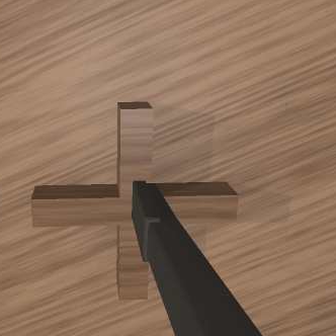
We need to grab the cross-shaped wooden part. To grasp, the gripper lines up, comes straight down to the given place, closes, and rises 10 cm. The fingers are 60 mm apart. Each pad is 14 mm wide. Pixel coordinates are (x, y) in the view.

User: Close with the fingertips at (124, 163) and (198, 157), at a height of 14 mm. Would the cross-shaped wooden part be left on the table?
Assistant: Yes.
